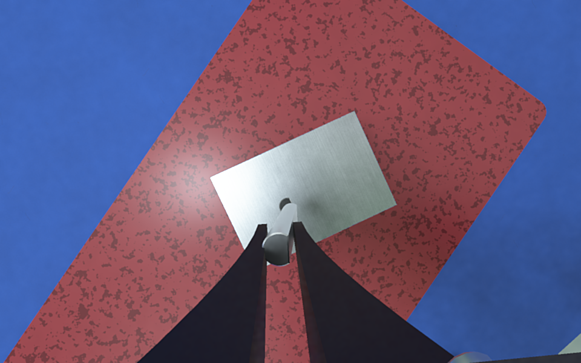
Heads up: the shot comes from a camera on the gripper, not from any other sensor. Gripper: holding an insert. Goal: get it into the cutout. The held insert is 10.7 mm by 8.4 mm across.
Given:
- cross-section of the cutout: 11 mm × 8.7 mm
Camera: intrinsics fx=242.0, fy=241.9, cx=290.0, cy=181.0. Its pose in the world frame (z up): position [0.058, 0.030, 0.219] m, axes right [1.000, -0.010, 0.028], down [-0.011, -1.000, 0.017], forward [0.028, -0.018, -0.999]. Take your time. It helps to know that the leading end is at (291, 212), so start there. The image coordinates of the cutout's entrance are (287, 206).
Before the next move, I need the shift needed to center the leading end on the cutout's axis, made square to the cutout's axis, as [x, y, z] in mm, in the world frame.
[-1.4, -0.8, 0.0]
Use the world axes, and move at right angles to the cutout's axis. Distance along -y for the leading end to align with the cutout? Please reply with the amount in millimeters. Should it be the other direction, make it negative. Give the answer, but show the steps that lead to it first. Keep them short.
Move right ≈ -1.4 mm, along [1.00, -0.01, 0.00]
Move down in the image ≈ 0.8 mm, along [-0.01, -1.00, 0.00]
y: -1.4 × -0.01 + 0.8 × -1.0 = -0.8 mm
=> 0.8
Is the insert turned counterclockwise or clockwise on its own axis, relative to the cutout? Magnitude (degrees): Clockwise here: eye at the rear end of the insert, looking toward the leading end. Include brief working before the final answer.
Across its leading end, its midline runs from (284, 213) to (298, 212)
Matched to the cutout, that would run from (285, 215) to (297, 209)
So it's rolled about 22° clockwise
=> 22° clockwise
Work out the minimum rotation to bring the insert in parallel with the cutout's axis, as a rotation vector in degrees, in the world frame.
[-3, 6, 0]
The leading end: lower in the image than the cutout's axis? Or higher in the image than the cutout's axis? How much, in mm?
0.8 mm higher
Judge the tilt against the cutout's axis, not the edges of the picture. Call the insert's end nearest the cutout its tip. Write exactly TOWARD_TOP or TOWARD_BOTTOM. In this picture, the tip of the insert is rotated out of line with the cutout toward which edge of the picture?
TOWARD_TOP
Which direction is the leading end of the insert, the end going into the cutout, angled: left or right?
right
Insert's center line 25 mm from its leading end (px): (287, 223)
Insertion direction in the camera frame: [-0.03, -0.02, 1.00]
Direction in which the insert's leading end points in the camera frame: [0.07, -0.07, 1.00]
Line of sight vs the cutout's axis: 7°
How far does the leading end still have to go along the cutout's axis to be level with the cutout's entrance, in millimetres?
Unclear from nearly end-on: probably 21 to 39 mm. A look from the side would settle it.
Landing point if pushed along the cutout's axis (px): (289, 205)
